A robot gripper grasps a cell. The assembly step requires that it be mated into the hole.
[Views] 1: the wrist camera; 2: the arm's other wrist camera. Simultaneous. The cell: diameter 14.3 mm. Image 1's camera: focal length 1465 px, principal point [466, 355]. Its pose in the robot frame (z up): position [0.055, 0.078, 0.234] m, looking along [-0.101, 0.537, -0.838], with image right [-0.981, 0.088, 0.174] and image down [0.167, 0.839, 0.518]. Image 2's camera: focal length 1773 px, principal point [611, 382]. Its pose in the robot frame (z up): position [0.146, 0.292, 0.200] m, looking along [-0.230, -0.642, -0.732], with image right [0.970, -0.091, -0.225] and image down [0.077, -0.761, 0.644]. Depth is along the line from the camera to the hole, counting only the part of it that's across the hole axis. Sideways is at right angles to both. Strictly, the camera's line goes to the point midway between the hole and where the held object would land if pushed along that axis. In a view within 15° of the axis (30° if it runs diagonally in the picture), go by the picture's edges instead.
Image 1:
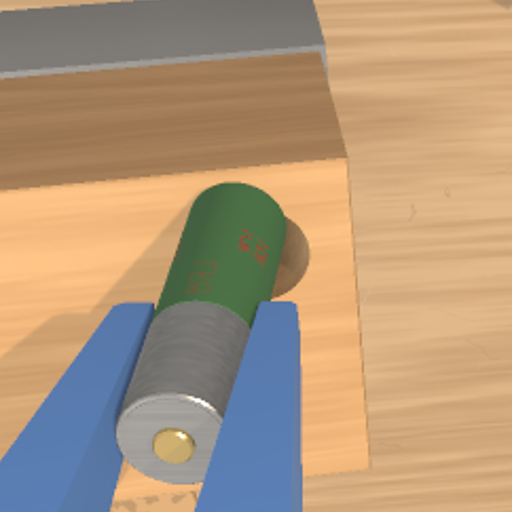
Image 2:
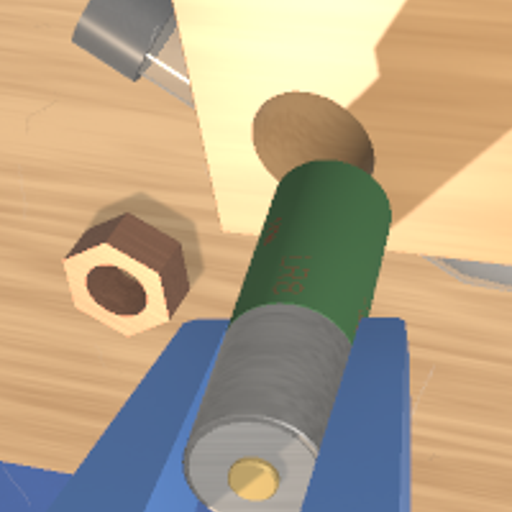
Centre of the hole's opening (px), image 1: [258, 256]
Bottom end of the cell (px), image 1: [238, 223]
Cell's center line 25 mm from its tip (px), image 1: [209, 321]
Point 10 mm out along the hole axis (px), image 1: [262, 287]
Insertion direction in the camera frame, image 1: [-0.17, -0.52, 0.84]
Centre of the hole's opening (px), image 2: [312, 147]
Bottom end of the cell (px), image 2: [332, 210]
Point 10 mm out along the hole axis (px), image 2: [282, 194]
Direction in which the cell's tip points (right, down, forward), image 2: [0.03, -0.59, 0.80]
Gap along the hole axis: 3 mm
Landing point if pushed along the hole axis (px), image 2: [339, 198]
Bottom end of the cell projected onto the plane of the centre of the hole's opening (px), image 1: [237, 215]

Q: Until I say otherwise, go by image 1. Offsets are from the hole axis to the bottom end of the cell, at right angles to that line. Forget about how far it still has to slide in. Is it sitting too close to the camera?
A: Yes

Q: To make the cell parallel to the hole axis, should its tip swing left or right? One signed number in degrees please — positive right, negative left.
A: -12

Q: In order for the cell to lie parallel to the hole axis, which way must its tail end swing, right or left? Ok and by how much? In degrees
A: 12° right

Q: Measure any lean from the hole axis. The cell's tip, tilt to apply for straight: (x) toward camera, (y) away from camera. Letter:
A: y

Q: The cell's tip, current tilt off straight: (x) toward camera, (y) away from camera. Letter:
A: x

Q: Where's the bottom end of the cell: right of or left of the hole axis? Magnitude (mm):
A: 2 mm left

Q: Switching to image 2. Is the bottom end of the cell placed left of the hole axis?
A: No
